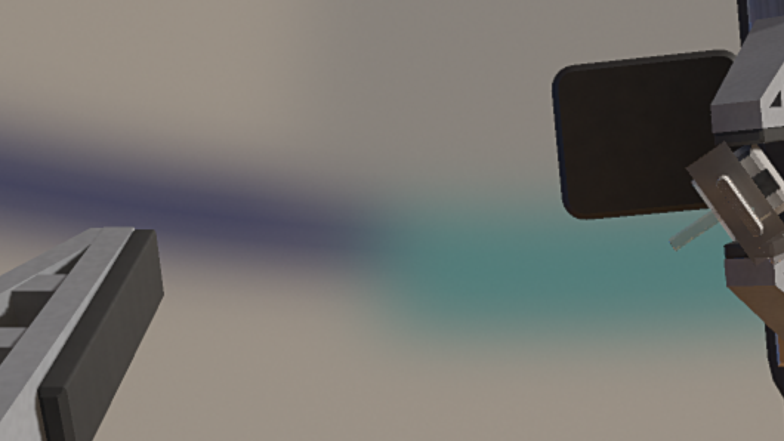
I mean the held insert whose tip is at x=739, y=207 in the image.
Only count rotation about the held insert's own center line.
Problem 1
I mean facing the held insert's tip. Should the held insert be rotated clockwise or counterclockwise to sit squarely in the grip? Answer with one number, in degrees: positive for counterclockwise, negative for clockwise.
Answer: -29.9
